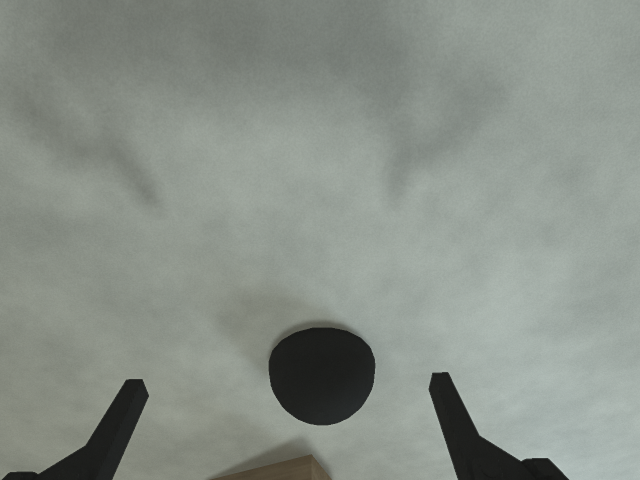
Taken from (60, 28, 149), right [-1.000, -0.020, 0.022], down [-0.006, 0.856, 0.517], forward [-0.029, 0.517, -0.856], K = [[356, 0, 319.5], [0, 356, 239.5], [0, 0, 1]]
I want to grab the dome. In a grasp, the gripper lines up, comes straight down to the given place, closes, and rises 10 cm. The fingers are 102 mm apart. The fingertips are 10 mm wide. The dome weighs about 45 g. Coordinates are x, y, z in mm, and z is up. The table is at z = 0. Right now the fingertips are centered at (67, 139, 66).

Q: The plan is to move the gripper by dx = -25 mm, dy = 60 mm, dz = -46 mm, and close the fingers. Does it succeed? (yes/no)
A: no
